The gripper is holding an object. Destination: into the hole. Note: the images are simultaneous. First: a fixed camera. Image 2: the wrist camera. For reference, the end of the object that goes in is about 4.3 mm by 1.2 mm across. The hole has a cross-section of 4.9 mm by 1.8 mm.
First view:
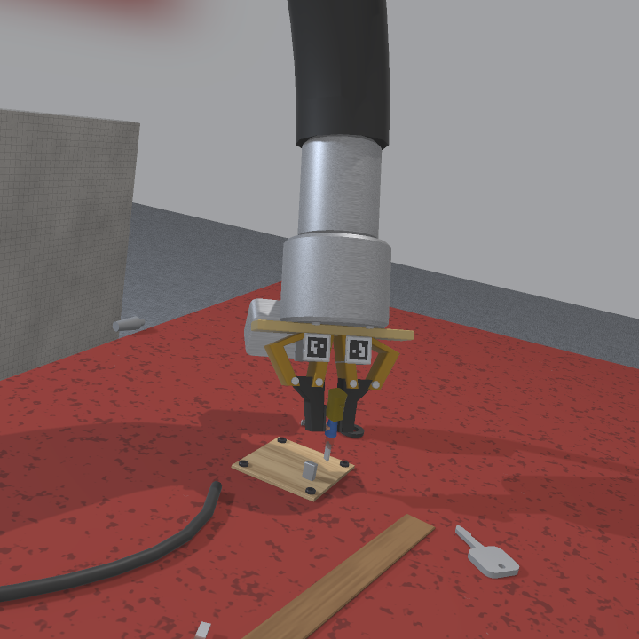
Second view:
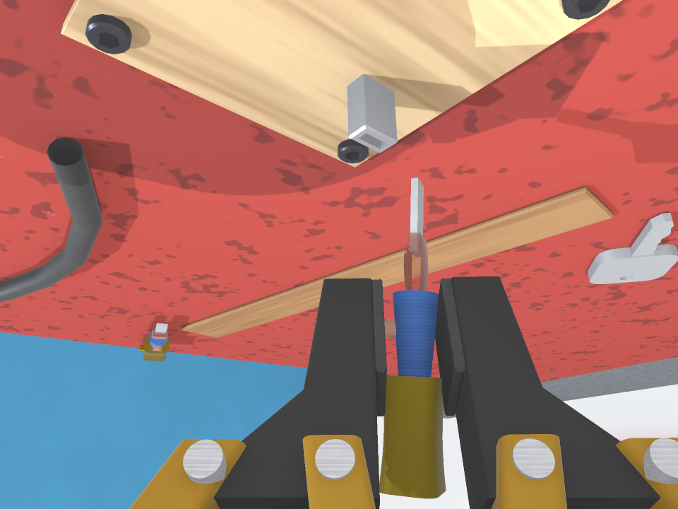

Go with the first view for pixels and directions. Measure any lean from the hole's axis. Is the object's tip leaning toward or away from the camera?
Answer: It's leaning away from the camera.
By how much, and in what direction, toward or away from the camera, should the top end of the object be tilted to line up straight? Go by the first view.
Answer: 10° away from the camera
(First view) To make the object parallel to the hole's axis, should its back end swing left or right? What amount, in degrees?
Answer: right, 1°
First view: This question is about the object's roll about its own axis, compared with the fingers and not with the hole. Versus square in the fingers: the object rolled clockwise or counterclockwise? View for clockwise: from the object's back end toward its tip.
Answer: counterclockwise
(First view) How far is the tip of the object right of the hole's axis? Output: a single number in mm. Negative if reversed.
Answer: 8.9
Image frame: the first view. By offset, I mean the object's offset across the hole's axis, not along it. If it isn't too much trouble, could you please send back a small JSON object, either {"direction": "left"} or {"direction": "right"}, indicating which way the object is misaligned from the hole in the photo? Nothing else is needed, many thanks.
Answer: {"direction": "right"}
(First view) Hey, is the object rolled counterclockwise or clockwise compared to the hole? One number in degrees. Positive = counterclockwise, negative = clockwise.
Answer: -29
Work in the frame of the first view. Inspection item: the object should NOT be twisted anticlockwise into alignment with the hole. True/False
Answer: False
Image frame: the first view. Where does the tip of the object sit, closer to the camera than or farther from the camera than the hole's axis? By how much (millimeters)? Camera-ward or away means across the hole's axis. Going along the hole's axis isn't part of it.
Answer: closer, 2.4 mm
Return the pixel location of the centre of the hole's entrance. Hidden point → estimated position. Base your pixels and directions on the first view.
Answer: [311, 462]
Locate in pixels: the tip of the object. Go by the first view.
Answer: [326, 459]
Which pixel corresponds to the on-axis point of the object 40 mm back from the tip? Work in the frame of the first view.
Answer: [335, 406]
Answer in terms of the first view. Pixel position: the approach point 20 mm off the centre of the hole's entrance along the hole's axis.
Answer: [316, 434]
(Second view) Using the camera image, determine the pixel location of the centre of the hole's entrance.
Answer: [373, 141]
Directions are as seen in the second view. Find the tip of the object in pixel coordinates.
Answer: [417, 182]
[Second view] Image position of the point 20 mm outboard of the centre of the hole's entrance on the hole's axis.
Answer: [378, 250]
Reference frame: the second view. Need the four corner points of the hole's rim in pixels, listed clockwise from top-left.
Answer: [358, 138], [366, 133], [387, 144], [379, 148]
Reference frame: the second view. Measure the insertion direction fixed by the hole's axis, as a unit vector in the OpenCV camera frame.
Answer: [-0.01, -0.92, 0.39]
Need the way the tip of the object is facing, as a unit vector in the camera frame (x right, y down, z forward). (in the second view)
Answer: [0.05, -0.97, 0.24]
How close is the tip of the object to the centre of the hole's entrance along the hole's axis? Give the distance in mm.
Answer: 5.1 mm
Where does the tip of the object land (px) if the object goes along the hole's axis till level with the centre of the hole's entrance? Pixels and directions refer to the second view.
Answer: [415, 157]
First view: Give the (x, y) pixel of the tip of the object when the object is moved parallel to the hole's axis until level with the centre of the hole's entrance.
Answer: [324, 467]
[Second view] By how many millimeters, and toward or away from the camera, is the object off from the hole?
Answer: 5.9 mm away from the camera.
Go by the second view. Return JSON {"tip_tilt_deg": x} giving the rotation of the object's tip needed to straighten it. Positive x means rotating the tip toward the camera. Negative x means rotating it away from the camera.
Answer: {"tip_tilt_deg": -9}
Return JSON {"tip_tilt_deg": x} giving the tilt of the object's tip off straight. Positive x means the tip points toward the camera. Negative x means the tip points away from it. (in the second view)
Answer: {"tip_tilt_deg": 9}
